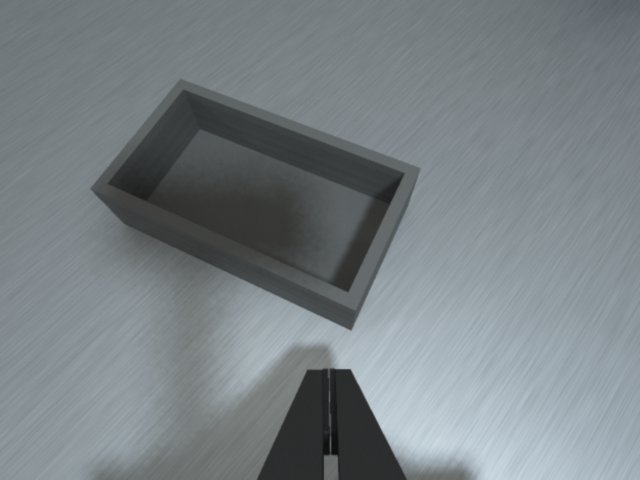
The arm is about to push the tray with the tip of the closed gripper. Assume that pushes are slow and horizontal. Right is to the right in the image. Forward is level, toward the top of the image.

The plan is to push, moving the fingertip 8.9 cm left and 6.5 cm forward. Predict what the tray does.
It slides along with almost no turn.

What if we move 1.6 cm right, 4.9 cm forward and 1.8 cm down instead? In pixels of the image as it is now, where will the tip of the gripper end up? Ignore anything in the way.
[373, 244]

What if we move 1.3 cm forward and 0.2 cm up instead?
[328, 330]

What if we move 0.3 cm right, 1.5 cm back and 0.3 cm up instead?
[340, 439]

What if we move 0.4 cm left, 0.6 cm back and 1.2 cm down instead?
[317, 405]
